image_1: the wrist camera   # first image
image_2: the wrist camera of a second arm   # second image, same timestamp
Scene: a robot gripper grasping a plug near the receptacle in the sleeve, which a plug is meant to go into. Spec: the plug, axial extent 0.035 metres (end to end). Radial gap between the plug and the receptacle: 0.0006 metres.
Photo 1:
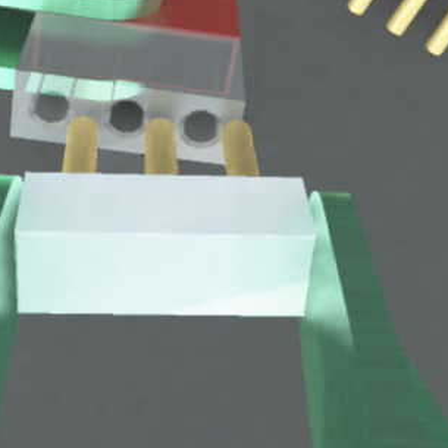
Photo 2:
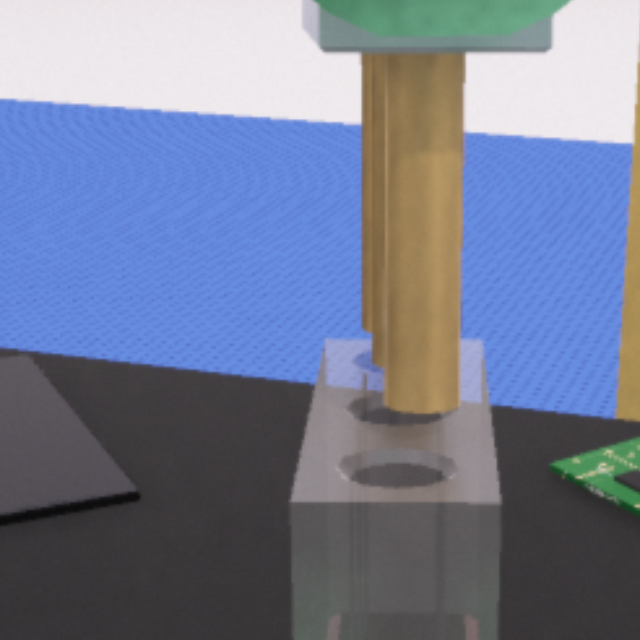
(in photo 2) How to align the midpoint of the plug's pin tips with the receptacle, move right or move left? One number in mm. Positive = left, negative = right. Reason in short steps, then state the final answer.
Leading end at (406, 363), receptacle at (400, 408)
Gap along the axis ≈ 1.6 mm
Pushed straight in, it lands at (406, 385)
Its miss has a component of 5.6 px right
Scale that way ≈ 14.57 px/mm
Offset = 5.6 / 14.57 = 0.4 mm
Answer: 0.4
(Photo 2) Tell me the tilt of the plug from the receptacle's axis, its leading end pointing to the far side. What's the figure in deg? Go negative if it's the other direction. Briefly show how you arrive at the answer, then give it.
If it were straight, the plug would be seen about 74° from end-on
It's seen about 78° from end-on
Its tail end leans 78 - 74 = 4° to the far side, so its leading end points to the near side
Answer: -4
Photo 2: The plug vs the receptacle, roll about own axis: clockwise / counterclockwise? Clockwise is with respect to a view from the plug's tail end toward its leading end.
counterclockwise
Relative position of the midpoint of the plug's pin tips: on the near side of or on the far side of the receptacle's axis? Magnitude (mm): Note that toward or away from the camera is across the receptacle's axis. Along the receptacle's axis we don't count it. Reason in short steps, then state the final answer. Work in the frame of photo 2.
Photo 2: leading end at (406, 363), receptacle at (400, 408)
Photo 1: leading end at (159, 130), receptacle at (126, 119)
Let g be the gap along the axis, d the offset away from photo 2's camera, and s the offset to the right in photo 2
s ≈ 0.4 mm
In photo 2 it looks 3.2 mm out along the axis: 0.96 g + 0.3 d = 3.2
In photo 1 it looks 5.5 mm across the axis (right is positive): 1.0 d + 0.01 s = 5.5
Solving: g = 1.6 mm, d = 5.5 mm
Answer: 5.5 mm to the far side
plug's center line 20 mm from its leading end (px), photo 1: (162, 206)
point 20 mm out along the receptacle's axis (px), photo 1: (116, 191)
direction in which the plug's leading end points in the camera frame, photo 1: [-0.04, -0.48, 0.88]
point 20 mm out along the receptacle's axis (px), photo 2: (401, 103)
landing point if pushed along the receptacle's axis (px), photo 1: (160, 125)
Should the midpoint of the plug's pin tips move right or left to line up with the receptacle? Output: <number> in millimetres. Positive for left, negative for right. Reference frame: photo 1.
5.4
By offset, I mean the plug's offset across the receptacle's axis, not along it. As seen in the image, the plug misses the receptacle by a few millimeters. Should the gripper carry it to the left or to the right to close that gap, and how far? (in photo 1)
To the left, 5.4 mm
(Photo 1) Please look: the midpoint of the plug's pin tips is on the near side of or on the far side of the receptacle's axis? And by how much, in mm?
0.5 mm to the far side
